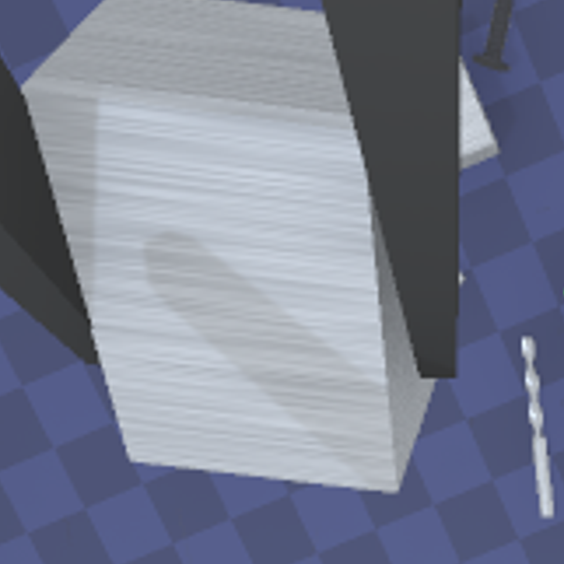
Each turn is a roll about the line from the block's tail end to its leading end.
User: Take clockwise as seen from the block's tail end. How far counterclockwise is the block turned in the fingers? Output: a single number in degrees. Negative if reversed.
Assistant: -7.9
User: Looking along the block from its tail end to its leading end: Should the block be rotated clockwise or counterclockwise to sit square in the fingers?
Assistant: Counterclockwise
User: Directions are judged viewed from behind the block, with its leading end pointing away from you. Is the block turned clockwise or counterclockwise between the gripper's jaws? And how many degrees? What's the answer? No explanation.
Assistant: Clockwise, 7.9°
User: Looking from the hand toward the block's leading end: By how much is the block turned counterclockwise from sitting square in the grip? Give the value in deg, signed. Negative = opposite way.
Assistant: -7.9
